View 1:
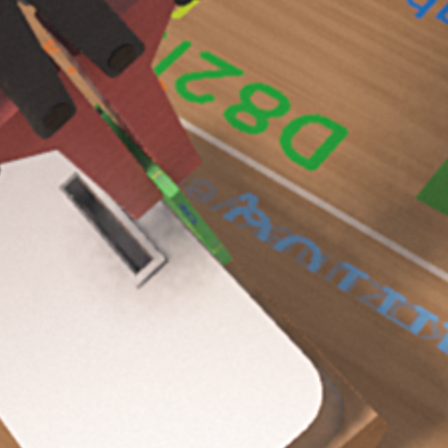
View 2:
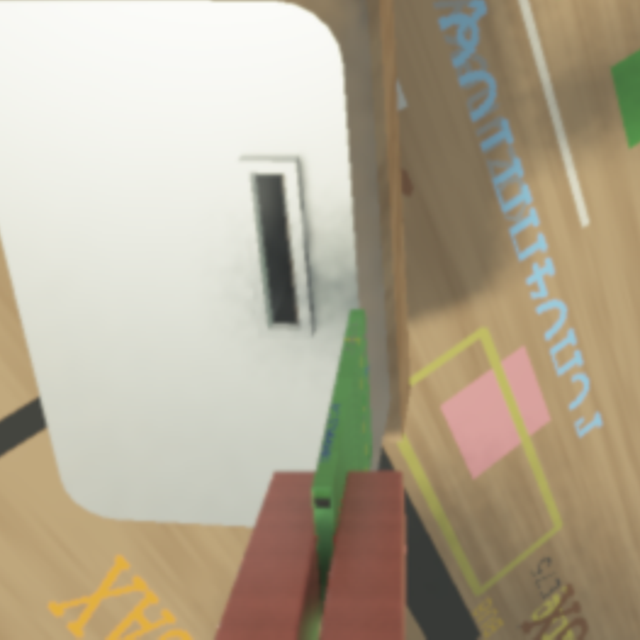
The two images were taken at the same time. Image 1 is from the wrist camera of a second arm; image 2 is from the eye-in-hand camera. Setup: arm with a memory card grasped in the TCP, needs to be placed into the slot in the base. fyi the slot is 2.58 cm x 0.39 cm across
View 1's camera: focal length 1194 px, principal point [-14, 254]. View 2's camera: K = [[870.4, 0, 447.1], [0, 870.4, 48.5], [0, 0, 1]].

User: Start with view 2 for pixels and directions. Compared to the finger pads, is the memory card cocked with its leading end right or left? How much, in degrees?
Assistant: 0°
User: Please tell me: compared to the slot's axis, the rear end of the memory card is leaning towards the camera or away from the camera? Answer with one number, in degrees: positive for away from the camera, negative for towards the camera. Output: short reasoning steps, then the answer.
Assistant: If it were straight, the memory card would be seen about 44° from end-on
It's seen about 39° from end-on
Its rear end leans 44 - 39 = 5° towards the camera, so its leading end points away from the camera
Answer: -5
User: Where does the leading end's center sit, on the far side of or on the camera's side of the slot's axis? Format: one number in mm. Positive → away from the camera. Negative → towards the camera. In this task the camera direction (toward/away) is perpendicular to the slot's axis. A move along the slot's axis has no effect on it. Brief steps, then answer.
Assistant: View 2: leading end at [361, 380], slot at [275, 254]
View 1: leading end at [189, 220], slot at [105, 222]
Let g be the gap along the axis, d the offset away from view 2's camera, and s the offset to the right in view 2
s ≈ 17.3 mm
In view 2 it looks 11.5 mm out along the axis: 0.62 g + 0.78 d - 0.08 s = 11.5
In view 1 it looks -12.3 mm out along the axis: 0.46 g - 0.78 d - 0.41 s = -12.3
Solving: g = 7.1 mm, d = 10.9 mm
Answer: 10.9
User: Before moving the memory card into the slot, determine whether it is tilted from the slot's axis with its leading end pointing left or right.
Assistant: left
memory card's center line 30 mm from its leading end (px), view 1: [136, 153]
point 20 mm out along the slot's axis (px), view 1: [66, 191]
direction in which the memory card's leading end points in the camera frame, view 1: [0.44, 0.36, 0.82]
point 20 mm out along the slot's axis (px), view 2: [233, 350]
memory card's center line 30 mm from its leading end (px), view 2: [331, 563]
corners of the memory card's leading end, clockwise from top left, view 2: [350, 307], [365, 307], [372, 449], [358, 449]
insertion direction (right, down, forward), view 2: [0.08, -0.37, 0.93]
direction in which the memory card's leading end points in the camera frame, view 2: [0.02, -0.30, 0.95]
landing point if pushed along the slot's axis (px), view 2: [370, 345]
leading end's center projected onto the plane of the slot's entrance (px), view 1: [200, 231]
